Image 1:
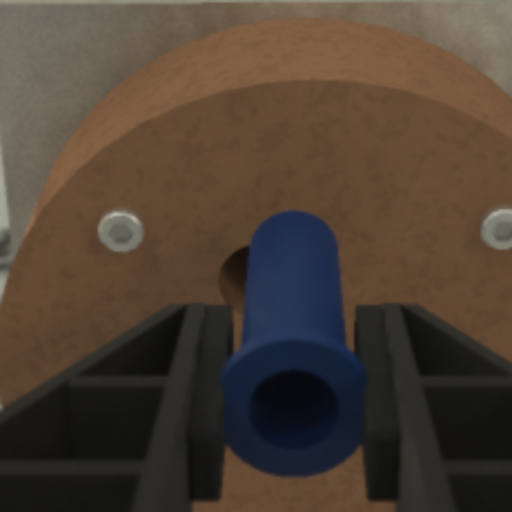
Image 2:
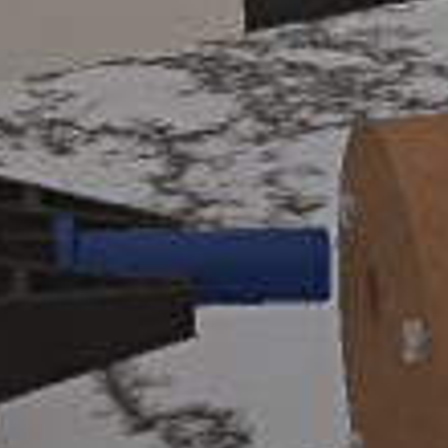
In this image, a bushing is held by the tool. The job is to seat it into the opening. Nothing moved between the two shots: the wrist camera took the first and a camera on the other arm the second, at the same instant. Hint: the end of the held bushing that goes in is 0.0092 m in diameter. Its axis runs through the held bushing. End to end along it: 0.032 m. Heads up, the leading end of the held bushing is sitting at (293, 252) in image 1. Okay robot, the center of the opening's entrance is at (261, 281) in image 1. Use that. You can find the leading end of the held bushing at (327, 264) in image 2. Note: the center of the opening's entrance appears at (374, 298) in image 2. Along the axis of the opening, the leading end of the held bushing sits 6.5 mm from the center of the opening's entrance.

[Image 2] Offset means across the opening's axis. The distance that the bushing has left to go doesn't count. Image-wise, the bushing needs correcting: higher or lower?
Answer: Lower
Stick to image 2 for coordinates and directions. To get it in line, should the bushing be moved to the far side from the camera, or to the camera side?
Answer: To the far side from the camera, 6.0 mm.
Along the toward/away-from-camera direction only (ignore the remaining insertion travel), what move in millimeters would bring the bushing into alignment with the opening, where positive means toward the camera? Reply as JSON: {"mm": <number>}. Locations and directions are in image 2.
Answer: {"mm": -6.0}
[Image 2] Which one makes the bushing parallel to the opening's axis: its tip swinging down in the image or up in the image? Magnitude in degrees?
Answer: up, 4 degrees
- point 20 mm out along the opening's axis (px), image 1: (259, 380)
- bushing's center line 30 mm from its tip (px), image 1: (293, 396)
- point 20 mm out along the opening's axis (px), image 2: (222, 315)
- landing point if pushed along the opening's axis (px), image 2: (378, 259)
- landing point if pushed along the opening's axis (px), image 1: (292, 224)
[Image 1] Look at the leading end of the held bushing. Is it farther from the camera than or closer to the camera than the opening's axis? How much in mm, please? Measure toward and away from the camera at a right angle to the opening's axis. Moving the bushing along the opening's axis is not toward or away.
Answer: closer, 6.9 mm
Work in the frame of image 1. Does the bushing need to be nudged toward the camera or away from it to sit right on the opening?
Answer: Away from it
